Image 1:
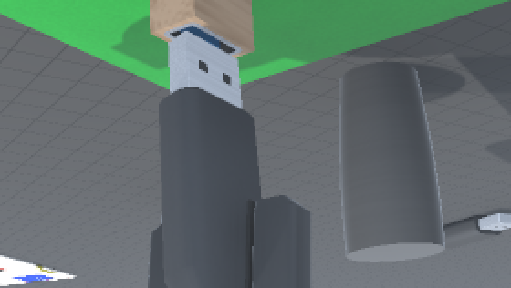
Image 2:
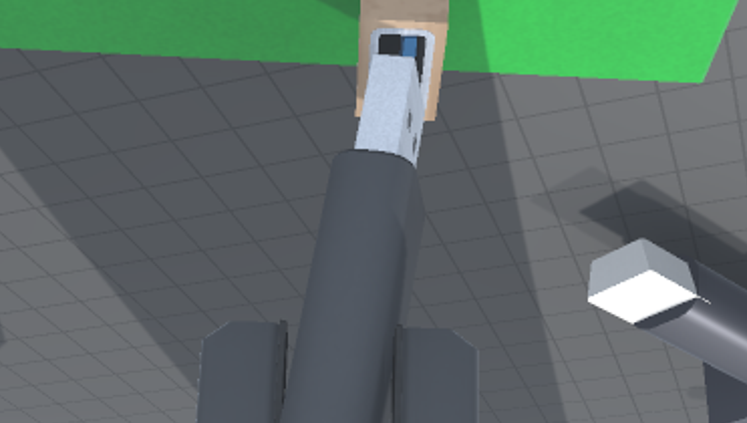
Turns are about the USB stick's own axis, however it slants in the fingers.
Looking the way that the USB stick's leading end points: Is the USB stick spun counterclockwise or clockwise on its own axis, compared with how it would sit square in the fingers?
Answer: Counterclockwise

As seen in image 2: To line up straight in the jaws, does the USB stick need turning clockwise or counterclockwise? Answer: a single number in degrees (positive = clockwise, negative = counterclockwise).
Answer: 10

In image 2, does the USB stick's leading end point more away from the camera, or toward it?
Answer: Away

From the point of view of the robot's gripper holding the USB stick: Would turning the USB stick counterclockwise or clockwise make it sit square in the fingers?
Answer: Clockwise

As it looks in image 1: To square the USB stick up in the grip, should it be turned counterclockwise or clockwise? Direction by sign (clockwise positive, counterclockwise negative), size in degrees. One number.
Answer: 10
